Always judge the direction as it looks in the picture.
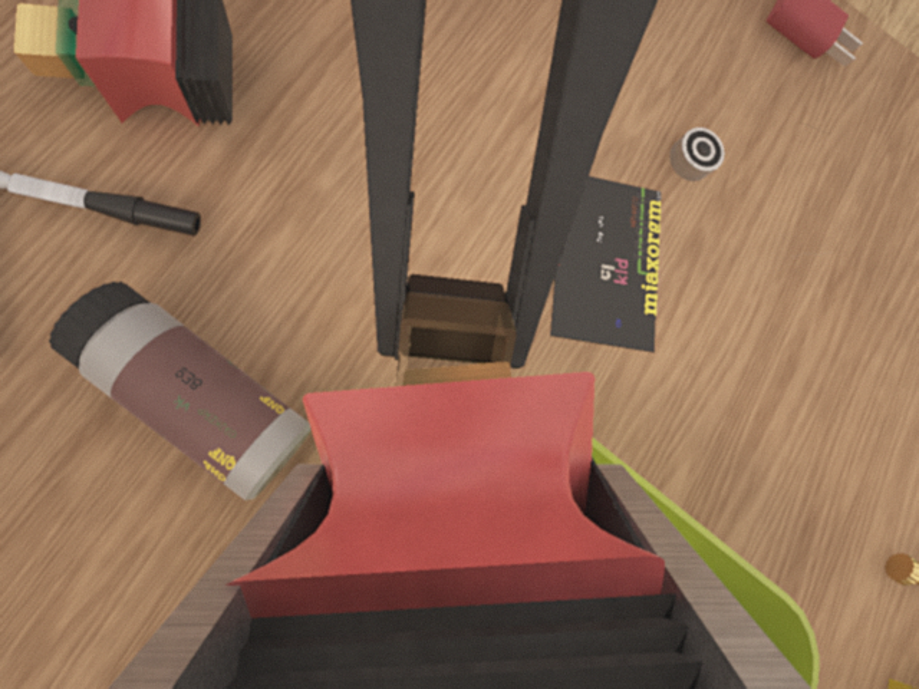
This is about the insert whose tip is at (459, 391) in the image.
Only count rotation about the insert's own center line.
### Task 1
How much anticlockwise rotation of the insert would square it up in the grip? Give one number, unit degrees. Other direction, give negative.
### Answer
-5.4
